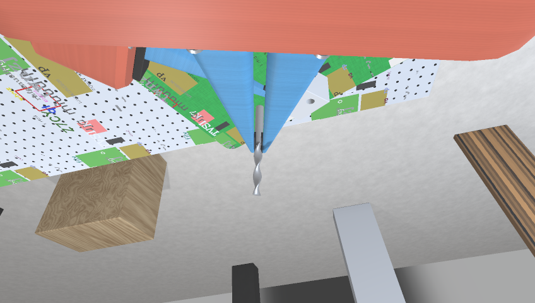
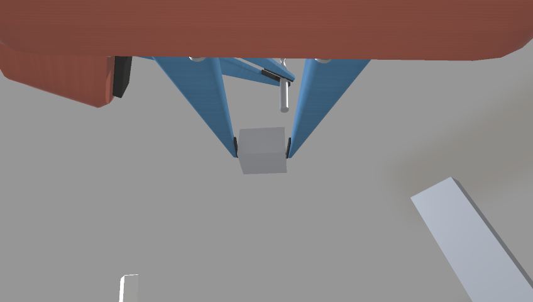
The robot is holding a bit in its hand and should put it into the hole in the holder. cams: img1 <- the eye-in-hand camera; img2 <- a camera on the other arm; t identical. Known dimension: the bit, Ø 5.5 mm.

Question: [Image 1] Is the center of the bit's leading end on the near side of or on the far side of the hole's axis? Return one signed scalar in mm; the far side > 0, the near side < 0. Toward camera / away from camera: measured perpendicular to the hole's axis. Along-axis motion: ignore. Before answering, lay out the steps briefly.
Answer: Image 1: leading end at (259, 106), hole at (310, 101)
Image 2: leading end at (284, 110), hole at (253, 140)
Let g be the gap along the axis, d the offset away from image 1's camera, and s the offset to the right in image 1
s ≈ -34.2 mm
In image 1 it looks 0.6 mm out along the axis: 0.82 g + 0.57 d + 0.06 s = 0.6
In image 2 it looks 17.9 mm across the axis (right is positive): 0.88 d - 0.47 s = 17.9
Solving: g = 1.8 mm, d = 2.1 mm
Answer: 2.1
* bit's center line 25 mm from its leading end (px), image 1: (258, 139)
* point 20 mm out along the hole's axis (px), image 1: (311, 127)
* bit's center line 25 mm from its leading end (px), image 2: (284, 83)
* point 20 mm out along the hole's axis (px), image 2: (254, 119)
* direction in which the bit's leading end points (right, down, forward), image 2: [-0.03, 0.80, -0.60]
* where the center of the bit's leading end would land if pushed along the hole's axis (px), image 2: (284, 112)
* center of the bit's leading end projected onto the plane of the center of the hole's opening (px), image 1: (259, 104)
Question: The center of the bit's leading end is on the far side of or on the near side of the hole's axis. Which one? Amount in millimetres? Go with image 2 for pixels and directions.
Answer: 28.0 mm to the near side
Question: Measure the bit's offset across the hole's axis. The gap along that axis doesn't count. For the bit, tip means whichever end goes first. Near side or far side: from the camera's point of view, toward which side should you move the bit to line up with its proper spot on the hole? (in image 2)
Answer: Far side
